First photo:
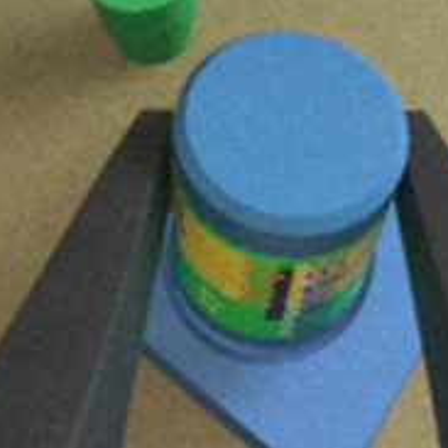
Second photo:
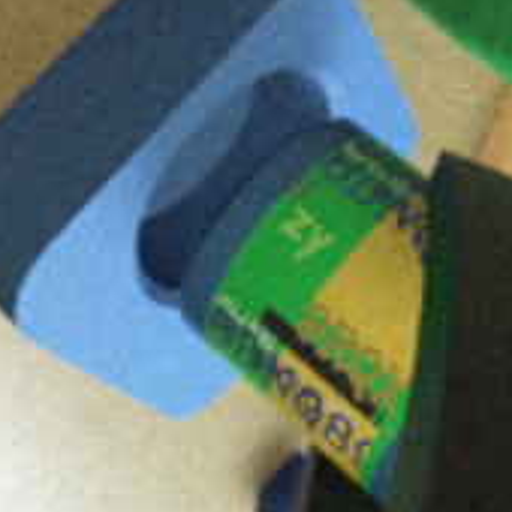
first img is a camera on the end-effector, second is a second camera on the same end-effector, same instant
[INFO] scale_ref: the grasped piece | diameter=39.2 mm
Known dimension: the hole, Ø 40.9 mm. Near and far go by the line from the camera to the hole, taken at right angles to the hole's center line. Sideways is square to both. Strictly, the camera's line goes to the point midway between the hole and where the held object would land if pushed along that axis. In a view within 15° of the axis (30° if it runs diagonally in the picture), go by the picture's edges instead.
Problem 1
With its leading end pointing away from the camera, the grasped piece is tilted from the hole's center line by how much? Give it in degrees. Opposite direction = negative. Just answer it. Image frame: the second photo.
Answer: -9
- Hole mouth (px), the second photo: (249, 187)
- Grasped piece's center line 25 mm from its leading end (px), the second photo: (390, 318)

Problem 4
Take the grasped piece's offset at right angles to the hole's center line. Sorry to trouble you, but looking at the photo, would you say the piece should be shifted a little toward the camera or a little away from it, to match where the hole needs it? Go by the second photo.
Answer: away

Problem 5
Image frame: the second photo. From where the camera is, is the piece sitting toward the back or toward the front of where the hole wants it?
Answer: front
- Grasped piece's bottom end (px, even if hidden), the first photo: (267, 249)
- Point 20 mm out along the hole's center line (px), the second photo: (338, 258)
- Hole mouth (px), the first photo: (268, 246)
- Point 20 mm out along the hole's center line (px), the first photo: (266, 209)
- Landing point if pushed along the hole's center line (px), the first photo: (267, 261)
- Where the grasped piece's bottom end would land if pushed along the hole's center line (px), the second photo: (235, 190)

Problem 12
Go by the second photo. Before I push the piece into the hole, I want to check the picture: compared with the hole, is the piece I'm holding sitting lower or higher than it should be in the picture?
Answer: lower

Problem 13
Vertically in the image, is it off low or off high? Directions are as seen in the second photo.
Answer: Low
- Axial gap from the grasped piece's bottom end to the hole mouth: 7.1 mm
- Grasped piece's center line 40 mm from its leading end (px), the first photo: (288, 140)
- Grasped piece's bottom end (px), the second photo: (266, 215)
